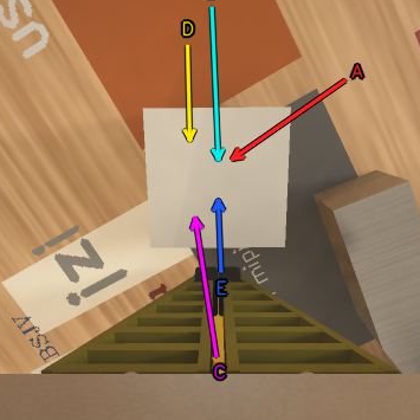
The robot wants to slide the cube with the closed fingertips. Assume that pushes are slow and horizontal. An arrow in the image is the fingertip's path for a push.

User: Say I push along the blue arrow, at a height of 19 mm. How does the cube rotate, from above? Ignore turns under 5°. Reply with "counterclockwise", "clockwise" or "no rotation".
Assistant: no rotation
